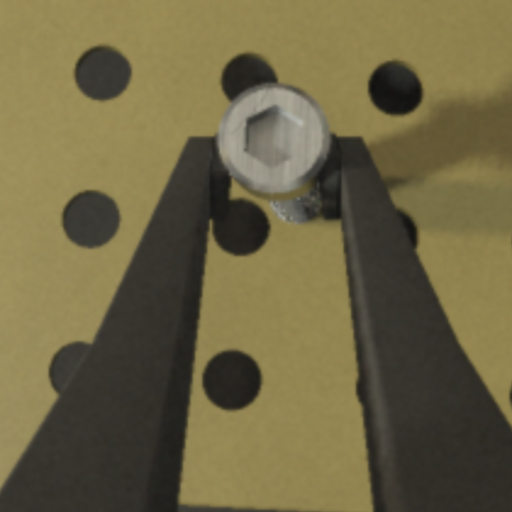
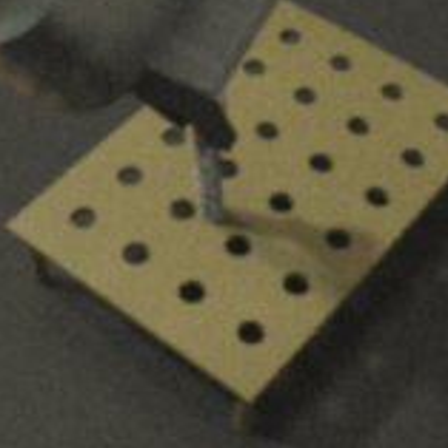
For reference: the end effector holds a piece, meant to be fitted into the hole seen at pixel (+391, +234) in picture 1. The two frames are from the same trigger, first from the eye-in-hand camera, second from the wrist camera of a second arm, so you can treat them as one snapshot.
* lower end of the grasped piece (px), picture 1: (296, 198)
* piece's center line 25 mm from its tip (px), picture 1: (287, 173)
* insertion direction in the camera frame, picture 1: [0.00, 0.19, 0.98]
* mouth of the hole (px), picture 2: (238, 245)
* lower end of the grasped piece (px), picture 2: (211, 212)
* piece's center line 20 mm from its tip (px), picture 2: (208, 169)
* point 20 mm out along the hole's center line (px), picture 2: (240, 205)
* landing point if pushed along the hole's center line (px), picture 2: (211, 213)
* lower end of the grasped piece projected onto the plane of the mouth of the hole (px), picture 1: (296, 198)
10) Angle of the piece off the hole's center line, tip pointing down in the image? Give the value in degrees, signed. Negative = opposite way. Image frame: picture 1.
0
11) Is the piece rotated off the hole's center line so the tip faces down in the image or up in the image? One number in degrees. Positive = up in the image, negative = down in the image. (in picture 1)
0
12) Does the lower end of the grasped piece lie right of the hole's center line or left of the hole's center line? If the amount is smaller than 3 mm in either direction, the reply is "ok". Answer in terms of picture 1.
left
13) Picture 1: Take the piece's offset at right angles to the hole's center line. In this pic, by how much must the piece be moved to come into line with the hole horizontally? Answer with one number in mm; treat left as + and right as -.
-14.0 mm
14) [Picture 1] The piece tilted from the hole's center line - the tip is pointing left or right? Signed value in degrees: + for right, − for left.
4
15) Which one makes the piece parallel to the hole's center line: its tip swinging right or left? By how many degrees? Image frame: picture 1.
4° left
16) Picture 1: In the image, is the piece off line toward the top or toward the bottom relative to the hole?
Toward the top
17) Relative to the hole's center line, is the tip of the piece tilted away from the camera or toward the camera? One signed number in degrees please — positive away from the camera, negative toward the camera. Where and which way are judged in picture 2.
-2
